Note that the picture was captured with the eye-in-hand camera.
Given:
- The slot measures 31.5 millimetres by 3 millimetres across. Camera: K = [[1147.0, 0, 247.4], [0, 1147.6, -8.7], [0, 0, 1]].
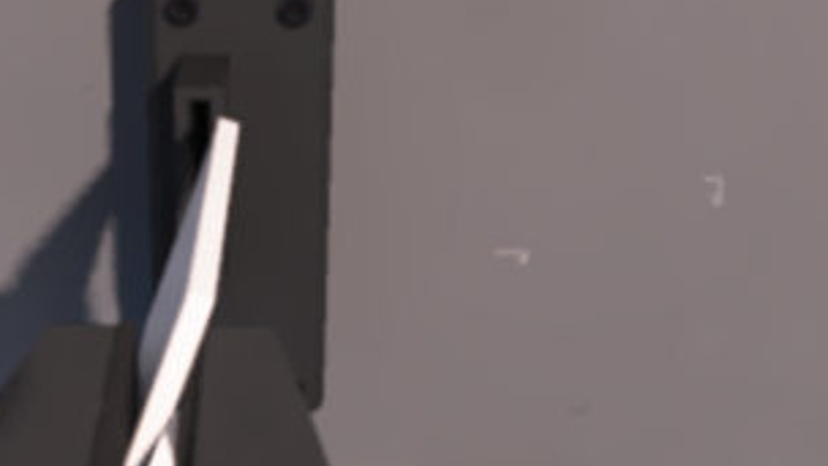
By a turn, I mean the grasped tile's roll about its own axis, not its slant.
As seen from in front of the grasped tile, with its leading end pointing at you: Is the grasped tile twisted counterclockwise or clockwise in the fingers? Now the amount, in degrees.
18° counterclockwise

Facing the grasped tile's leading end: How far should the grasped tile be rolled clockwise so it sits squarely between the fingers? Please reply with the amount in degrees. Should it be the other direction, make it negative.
18
